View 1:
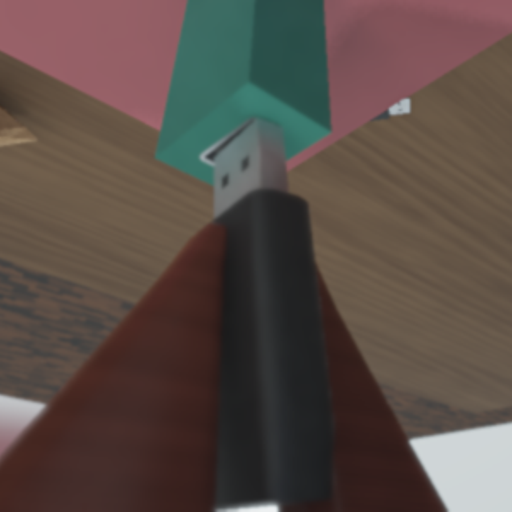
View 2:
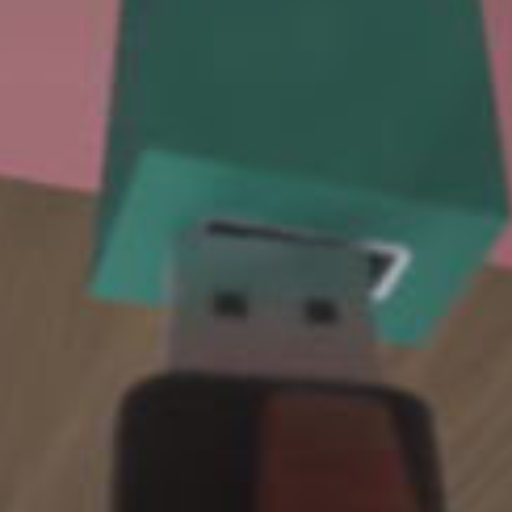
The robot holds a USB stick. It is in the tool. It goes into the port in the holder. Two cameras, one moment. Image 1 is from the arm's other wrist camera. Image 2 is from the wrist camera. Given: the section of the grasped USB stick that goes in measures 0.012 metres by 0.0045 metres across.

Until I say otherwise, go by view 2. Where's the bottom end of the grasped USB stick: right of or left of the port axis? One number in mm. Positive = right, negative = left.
-2

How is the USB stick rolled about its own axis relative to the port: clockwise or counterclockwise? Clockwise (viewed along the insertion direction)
Counterclockwise

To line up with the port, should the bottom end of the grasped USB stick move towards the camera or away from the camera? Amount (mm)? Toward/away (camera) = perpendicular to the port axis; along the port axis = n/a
0 mm

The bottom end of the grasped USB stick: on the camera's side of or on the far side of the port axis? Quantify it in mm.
0 mm

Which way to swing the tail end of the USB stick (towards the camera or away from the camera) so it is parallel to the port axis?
Away

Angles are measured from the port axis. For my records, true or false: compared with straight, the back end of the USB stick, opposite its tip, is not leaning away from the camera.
True

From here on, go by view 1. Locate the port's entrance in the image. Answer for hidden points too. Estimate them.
(240, 145)

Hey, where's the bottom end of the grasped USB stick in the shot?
(247, 142)

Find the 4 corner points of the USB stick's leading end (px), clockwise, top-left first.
(213, 157), (256, 116), (283, 125), (238, 164)

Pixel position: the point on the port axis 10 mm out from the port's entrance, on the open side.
(235, 204)

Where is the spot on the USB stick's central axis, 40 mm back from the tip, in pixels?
(262, 471)

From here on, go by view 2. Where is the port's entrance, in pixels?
(295, 258)

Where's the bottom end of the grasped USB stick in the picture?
(266, 260)

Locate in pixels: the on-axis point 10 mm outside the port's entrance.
(298, 400)

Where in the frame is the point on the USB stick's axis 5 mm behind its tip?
(268, 323)

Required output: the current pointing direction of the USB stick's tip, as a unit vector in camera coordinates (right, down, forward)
[-0.08, -0.67, 0.74]

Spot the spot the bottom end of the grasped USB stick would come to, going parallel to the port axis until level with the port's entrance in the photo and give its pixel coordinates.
(266, 254)

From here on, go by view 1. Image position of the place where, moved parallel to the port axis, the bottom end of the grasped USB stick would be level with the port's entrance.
(247, 139)

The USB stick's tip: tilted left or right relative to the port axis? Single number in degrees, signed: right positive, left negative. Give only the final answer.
-6

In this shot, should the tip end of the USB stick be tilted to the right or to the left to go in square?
It should be tilted to the right.
